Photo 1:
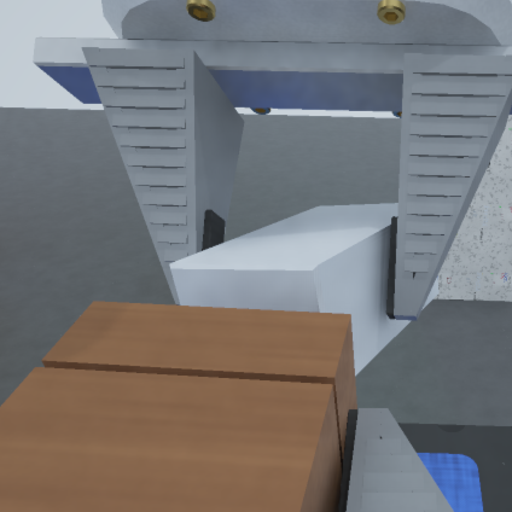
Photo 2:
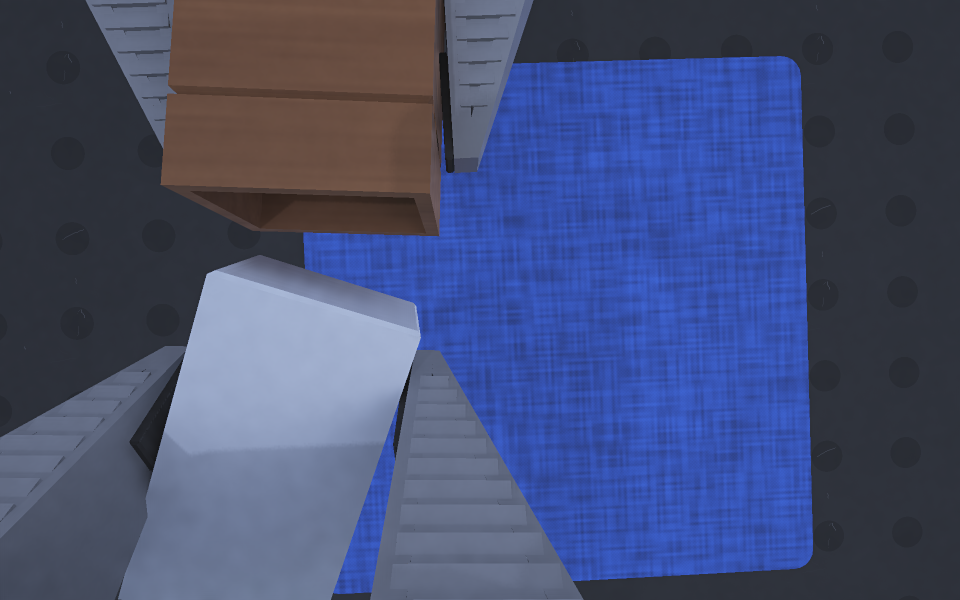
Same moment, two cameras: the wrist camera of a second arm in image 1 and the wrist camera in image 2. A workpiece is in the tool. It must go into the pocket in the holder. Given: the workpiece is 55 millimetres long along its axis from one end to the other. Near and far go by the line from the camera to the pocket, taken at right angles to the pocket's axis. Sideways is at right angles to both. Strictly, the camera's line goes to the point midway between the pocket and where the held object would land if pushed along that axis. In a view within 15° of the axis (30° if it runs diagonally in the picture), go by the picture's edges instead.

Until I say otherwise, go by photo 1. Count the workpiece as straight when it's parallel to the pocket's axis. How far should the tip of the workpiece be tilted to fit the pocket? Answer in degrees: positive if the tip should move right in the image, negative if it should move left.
+22°

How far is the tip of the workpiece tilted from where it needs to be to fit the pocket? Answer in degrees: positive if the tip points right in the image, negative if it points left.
-22°

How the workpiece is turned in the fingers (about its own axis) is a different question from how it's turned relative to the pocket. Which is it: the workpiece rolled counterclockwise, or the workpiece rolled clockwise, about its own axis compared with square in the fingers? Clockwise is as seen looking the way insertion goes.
clockwise

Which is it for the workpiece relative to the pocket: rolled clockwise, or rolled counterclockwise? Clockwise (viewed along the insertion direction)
clockwise

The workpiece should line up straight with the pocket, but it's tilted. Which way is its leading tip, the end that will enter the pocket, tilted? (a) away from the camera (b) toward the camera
b

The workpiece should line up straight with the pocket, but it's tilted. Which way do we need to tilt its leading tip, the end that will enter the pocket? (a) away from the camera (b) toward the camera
a
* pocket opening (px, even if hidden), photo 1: (238, 382)
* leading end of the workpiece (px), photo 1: (250, 328)
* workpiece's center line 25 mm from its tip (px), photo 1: (320, 284)
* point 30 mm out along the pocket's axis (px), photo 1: (284, 281)
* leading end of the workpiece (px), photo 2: (331, 289)
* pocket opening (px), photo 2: (326, 215)
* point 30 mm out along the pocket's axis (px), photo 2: (318, 388)
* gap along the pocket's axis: 13.1 mm
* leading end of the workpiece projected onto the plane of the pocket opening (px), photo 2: (335, 214)
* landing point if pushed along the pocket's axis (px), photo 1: (226, 377)
